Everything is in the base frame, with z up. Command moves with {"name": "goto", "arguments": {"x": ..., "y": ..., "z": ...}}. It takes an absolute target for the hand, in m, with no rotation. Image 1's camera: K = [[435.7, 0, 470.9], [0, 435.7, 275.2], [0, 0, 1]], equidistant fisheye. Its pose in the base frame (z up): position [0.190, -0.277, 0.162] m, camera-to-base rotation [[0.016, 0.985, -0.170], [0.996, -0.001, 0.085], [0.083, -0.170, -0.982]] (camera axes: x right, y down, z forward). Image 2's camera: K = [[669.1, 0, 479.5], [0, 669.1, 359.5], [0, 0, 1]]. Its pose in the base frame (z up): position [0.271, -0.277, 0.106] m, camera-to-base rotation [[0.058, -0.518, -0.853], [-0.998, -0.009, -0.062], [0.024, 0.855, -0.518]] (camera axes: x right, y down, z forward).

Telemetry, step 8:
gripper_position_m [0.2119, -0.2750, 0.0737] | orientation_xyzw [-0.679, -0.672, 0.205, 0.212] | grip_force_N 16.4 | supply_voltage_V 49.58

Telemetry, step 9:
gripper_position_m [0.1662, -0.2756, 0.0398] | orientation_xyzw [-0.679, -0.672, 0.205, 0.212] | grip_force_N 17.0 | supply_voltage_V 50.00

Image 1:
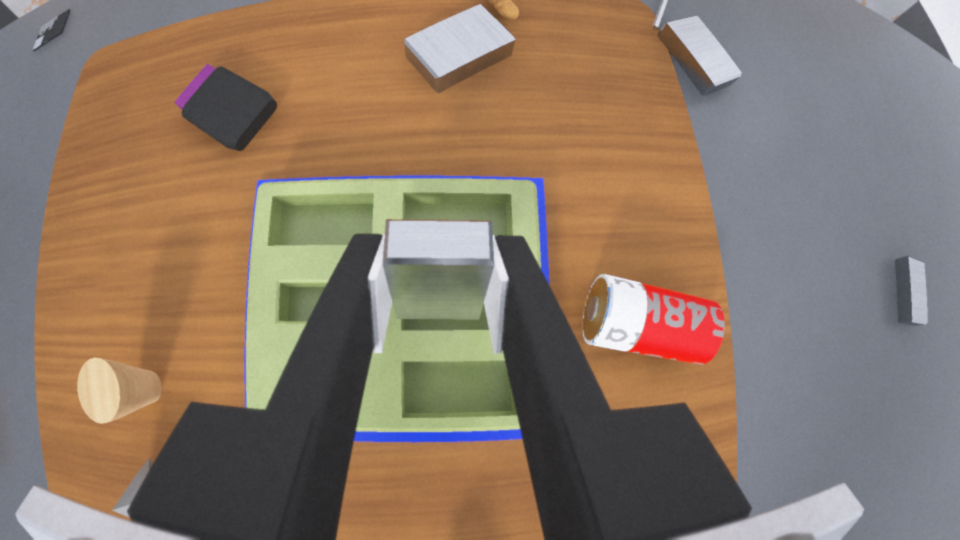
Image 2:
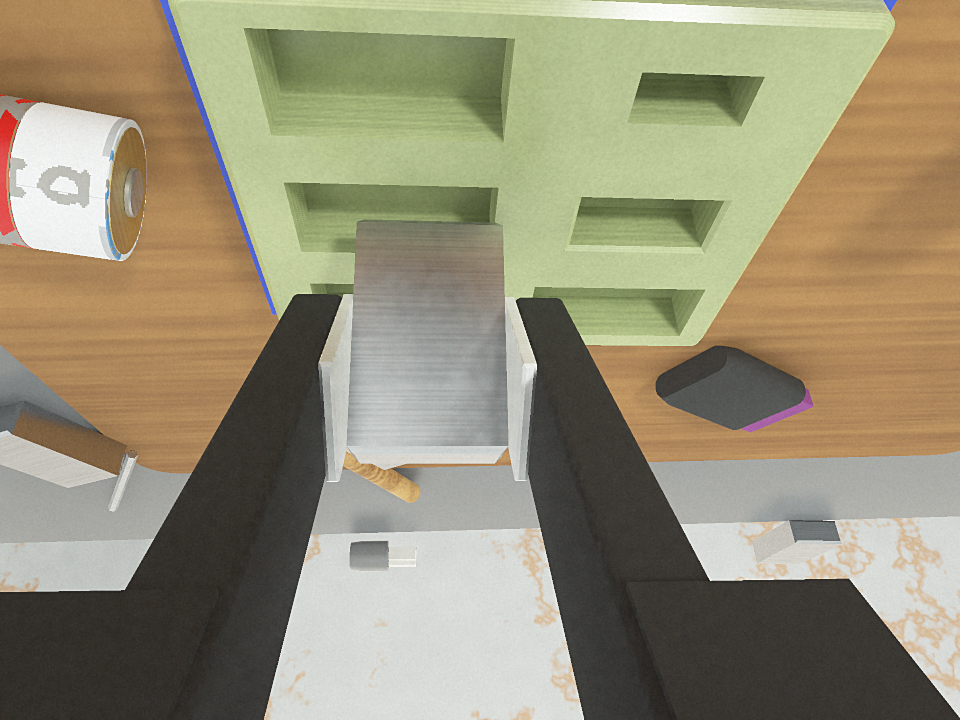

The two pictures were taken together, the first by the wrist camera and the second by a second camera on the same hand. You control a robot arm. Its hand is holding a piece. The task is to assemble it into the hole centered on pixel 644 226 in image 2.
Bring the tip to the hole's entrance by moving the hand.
{"name": "goto", "arguments": {"x": 0.1657, "y": -0.3177, "z": 0.0364}}
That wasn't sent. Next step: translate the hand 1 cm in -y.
{"name": "goto", "arguments": {"x": 0.1662, "y": -0.2856, "z": 0.0398}}
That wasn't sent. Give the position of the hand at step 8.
[0.2119, -0.2750, 0.0737]
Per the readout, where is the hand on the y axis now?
-0.2756
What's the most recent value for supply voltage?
50.00 V
